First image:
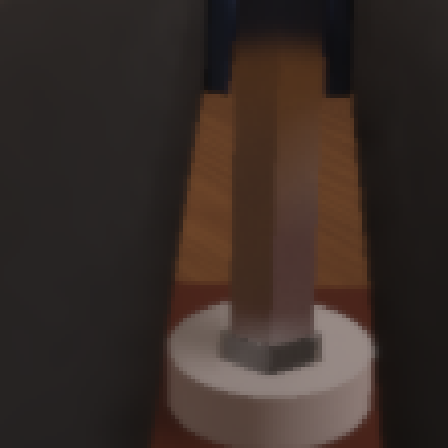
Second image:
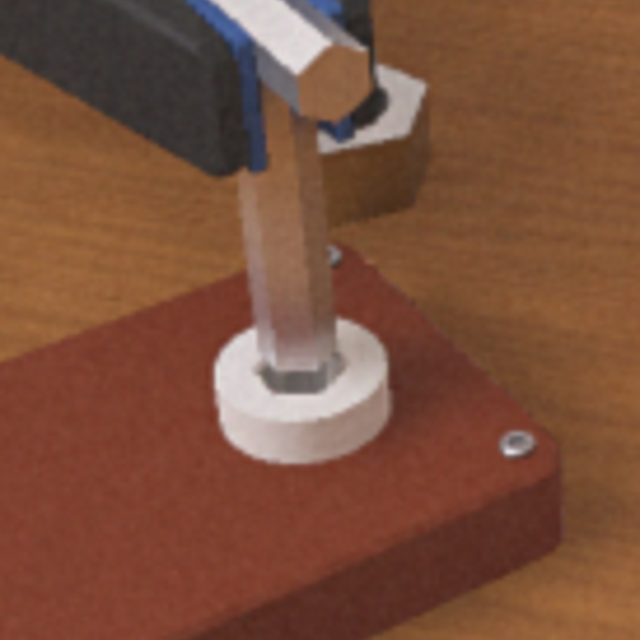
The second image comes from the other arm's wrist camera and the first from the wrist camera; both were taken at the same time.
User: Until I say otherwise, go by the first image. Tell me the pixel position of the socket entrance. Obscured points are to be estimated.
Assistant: (270, 345)
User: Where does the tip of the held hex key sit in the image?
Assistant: (271, 328)
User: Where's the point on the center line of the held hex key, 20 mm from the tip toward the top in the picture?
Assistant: (276, 158)
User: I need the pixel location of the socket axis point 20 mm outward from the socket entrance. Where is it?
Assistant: (275, 178)
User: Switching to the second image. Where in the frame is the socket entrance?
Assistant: (300, 366)
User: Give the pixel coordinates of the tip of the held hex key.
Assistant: (298, 353)
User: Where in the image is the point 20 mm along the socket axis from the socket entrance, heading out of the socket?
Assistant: (284, 234)
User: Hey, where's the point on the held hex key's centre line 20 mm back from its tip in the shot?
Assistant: (284, 219)
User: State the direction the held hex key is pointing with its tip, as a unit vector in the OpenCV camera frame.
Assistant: [0.01, 0.78, 0.62]
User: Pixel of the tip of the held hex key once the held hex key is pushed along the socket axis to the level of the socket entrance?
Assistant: (300, 367)
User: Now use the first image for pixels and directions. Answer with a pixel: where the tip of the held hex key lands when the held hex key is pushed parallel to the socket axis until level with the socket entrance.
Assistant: (270, 345)
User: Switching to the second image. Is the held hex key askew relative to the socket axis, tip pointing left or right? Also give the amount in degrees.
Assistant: 0°
